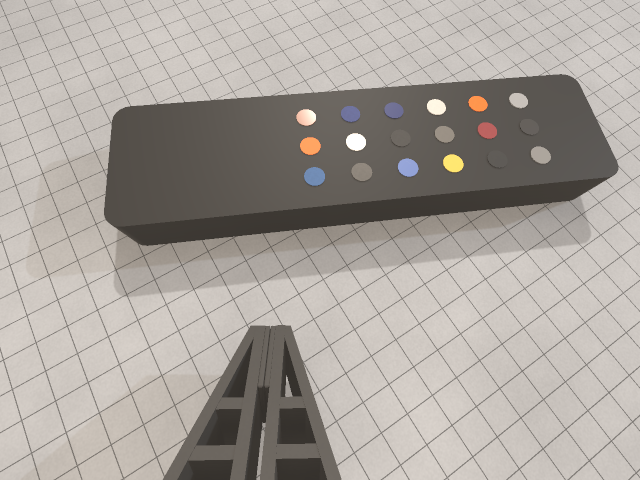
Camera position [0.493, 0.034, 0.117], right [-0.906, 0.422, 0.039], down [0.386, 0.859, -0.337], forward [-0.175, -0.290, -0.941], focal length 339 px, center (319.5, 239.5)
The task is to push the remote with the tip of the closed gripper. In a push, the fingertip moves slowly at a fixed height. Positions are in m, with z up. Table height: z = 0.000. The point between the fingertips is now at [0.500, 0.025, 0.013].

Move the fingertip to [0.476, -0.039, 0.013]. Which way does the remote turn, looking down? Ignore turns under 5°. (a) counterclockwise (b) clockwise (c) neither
b
